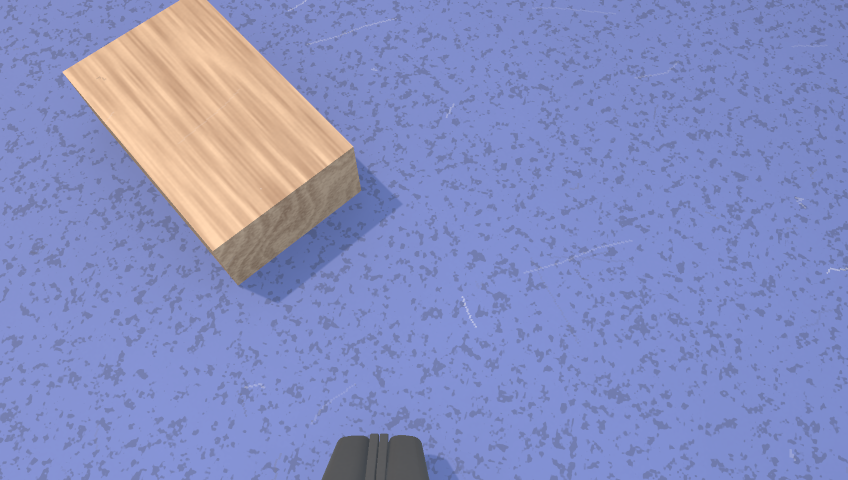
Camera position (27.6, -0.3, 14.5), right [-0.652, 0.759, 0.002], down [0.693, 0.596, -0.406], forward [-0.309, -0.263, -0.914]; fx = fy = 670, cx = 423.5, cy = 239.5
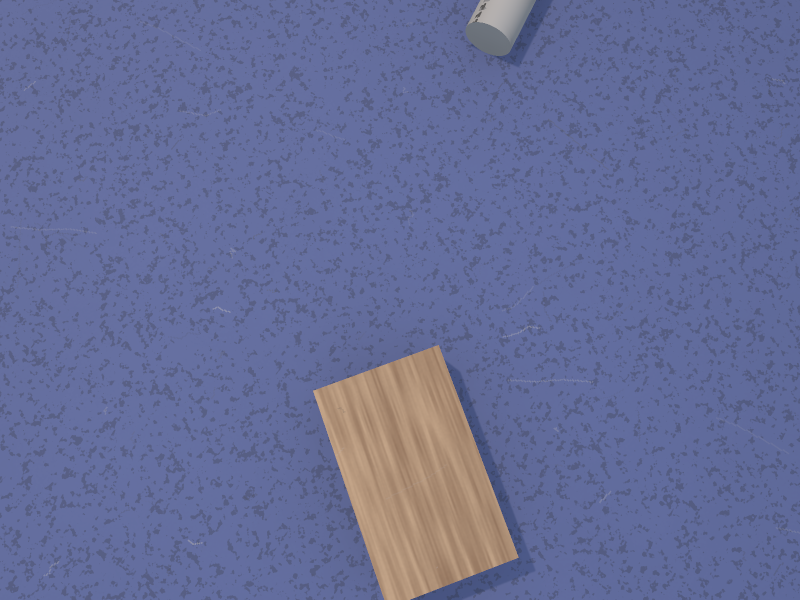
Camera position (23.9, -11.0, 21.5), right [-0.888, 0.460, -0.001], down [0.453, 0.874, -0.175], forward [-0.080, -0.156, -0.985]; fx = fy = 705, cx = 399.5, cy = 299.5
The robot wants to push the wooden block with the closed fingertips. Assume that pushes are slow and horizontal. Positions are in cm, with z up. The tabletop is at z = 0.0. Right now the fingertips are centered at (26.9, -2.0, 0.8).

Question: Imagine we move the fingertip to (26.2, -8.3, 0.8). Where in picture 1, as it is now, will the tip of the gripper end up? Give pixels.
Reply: (192, 231)

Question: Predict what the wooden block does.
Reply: It slides, and turns clockwise by about 15° (seen from above).

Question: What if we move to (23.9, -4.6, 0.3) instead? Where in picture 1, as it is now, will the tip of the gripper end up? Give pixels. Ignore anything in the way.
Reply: (387, 270)
